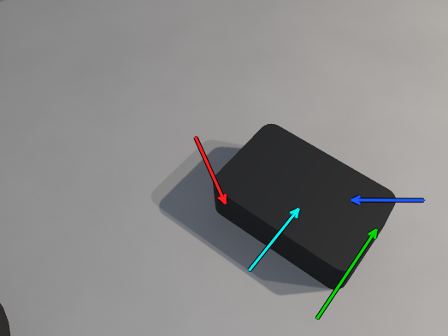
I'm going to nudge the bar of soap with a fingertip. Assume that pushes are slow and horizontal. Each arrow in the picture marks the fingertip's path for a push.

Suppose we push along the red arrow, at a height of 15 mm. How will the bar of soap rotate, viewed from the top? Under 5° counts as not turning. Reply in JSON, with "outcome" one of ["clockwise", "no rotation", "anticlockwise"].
{"outcome": "anticlockwise"}
